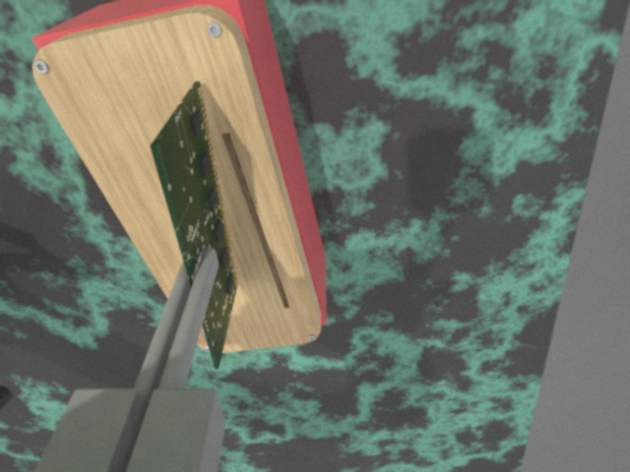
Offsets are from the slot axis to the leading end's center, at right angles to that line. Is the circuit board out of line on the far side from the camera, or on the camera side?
On the camera side, 13.7 mm.

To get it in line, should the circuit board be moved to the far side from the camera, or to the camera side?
To the far side from the camera, 13.7 mm.

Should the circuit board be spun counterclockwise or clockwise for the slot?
Counterclockwise

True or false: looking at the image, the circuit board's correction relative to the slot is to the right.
True

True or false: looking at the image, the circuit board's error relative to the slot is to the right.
False
